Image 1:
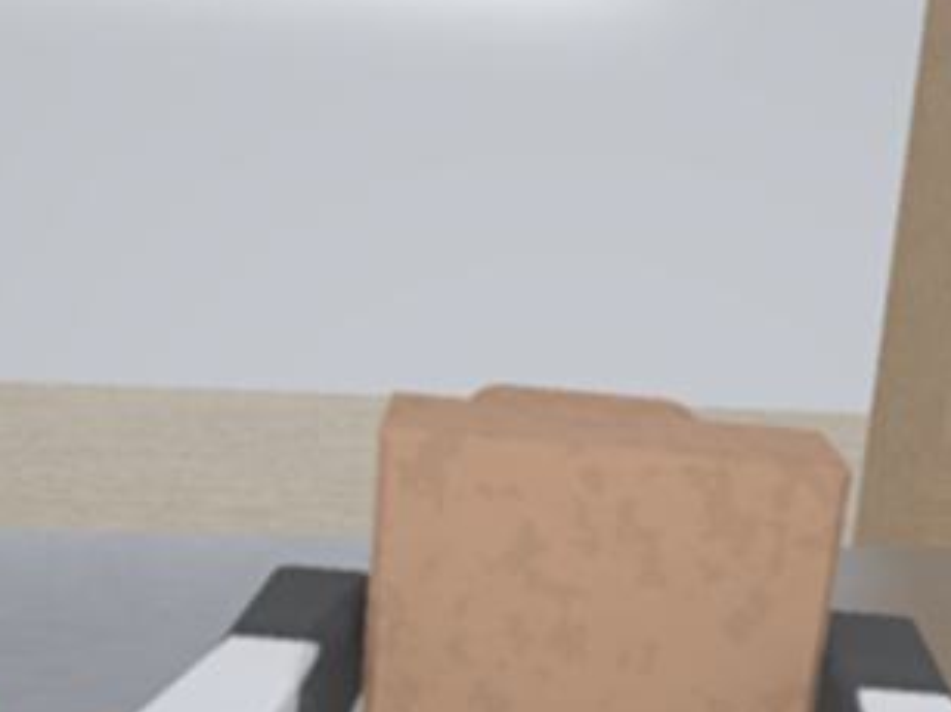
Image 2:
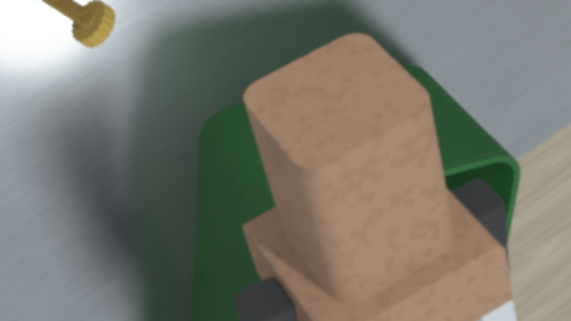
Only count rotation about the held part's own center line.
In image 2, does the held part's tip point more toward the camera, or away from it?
toward
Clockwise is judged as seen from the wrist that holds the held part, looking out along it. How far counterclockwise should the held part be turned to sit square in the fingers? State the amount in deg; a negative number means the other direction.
1
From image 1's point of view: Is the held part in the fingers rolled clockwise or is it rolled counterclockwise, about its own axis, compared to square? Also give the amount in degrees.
clockwise, 1°
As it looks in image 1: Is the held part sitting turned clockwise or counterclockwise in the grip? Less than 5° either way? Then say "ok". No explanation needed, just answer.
ok
